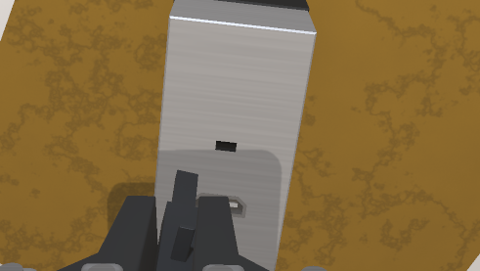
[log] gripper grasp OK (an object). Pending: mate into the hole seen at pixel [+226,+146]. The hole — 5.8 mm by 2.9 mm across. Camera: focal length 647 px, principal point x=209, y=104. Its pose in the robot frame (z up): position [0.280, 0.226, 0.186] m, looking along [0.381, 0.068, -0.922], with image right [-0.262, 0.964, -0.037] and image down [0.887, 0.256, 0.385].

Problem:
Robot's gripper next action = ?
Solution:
Tilt the object's back end 6.4° toward the viewer, pivoting on its tip. Turn it 7.3° anticlockwise, as seen from its back end. Move the object 9.5 mm to the right and 2.9 mm away from the viewer. Then guide it straight in.
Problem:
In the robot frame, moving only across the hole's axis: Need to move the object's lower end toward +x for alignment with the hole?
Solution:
yes
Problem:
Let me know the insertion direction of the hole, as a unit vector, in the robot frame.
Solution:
[0.00, 0.00, -1.00]
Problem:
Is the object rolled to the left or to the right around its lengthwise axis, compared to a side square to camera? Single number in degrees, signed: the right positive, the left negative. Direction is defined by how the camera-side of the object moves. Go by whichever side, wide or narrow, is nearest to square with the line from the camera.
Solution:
6.3
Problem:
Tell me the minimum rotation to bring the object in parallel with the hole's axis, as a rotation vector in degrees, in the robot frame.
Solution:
[1, -6, 0]
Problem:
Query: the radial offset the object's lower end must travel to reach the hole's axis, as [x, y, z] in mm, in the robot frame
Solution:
[1.0, 9.9, 0.0]
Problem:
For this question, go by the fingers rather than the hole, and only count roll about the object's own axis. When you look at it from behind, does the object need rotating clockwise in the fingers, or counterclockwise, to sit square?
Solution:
counterclockwise
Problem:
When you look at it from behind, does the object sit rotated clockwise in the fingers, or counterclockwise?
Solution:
clockwise
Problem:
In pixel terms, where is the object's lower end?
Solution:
x=186, y=175
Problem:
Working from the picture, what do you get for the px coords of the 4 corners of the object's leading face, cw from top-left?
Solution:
x=177, y=169, x=198, y=174, x=196, y=181, x=175, y=177
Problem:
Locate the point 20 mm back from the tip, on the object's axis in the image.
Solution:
x=180, y=228
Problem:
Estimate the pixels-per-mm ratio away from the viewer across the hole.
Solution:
3.2
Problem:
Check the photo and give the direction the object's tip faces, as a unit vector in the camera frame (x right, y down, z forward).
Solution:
[0.04, -0.48, 0.87]
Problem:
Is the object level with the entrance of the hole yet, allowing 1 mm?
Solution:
no
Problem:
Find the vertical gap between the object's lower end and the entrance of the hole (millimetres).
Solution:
23.7
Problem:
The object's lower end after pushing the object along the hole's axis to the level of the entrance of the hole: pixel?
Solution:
x=192, y=134
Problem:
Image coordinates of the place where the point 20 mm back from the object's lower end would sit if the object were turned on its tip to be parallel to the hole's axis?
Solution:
x=180, y=220
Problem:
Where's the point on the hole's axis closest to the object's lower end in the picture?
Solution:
x=224, y=189
